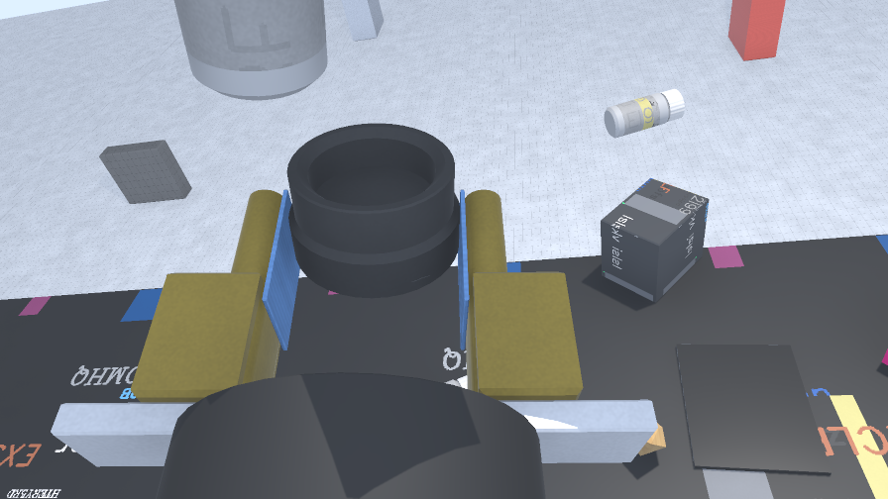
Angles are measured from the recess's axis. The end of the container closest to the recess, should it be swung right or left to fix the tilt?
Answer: It should be swung right.
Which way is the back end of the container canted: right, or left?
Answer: It's canted right.
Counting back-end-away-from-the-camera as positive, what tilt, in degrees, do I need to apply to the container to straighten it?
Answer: 5.0 degrees
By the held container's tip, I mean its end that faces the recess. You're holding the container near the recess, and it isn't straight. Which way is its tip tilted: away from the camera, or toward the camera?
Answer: away
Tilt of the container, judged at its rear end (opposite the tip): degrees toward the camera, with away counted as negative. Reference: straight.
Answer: 5.0°
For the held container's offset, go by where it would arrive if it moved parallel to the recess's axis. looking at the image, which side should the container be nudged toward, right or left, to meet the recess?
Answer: right
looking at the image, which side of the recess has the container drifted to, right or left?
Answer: left
